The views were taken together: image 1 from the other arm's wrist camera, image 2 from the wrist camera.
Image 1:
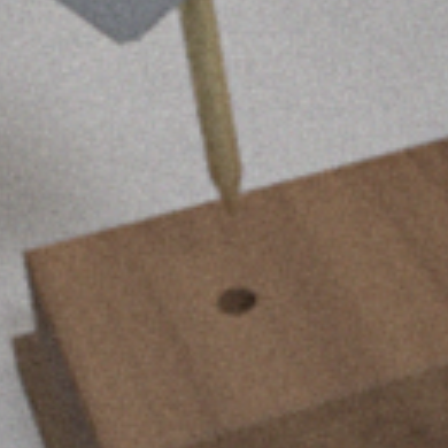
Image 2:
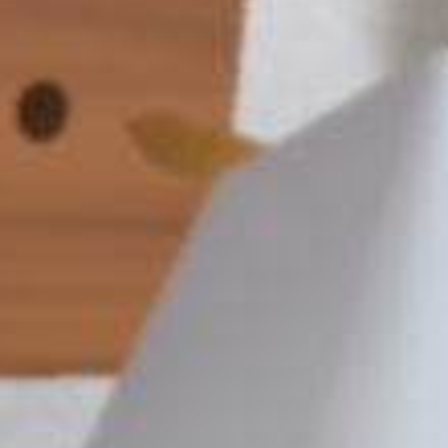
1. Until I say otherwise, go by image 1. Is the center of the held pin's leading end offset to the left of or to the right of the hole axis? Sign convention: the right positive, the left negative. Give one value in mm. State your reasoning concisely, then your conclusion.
Leading end at (233, 215), hole at (236, 301)
Gap along the axis ≈ 11.5 mm
Pushed straight in, it lands at (239, 297)
Its miss has a component of 3.6 px to the right
Scale that way ≈ 9.37 px/mm
Offset = 3.6 / 9.37 = 0.4 mm
=> 0.4
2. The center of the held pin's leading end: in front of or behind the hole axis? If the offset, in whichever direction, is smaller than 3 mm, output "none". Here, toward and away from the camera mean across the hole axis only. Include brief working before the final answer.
Image 1: leading end at (233, 215), hole at (236, 301)
Image 2: leading end at (126, 123), hole at (42, 111)
Let g be the gap along the axis, d the offset away from image 1's camera, and s the offset to the right in image 1
s ≈ 0.4 mm
In image 1 it looks 8.8 mm out along the axis: 0.74 g + 0.67 d = 8.8
In image 2 it looks 5.6 mm out along the axis: 0.52 g - 0.85 d + 0.12 s = 5.6
Solving: g = 11.5 mm, d = 0.5 mm
=> none
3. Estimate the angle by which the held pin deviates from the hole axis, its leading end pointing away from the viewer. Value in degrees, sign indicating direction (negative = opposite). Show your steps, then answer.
If it were straight, the held pin would be seen about 50° from end-on
It's seen about 54° from end-on
Its back end leans 54 - 50 = 4° away from the viewer, so its leading end points toward the viewer
=> -4
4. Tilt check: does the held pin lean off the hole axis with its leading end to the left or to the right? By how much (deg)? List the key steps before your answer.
Leading end at (233, 215)
20 mm back along its center line: (203, 49)
If it were straight, that would be at (220, 55)
The difference has a component of 16.2 px to the left
At about 10.39 px/mm, that's 16.2 / 10.39 = 1.6 mm
Its back end leans asin(1.6 / 20) = 5° that way, so its leading end points to the right
=> 5 degrees right
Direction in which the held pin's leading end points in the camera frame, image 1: [0.11, 0.84, 0.54]
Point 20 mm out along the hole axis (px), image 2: (205, 148)
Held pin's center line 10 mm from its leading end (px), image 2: (201, 151)
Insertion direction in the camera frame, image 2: [-0.65, -0.05, 0.76]
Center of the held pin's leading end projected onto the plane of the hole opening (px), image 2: (38, 104)
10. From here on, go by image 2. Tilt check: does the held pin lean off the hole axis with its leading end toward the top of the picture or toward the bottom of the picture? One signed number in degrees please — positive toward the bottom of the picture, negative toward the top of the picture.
-4
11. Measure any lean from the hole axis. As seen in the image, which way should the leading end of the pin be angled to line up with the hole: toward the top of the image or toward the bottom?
bottom
